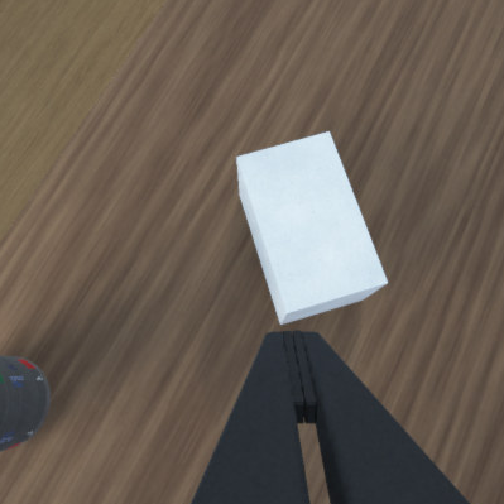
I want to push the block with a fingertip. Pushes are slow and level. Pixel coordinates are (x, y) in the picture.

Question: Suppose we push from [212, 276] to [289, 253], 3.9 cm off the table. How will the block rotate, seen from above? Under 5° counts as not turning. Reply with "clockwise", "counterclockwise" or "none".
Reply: counterclockwise
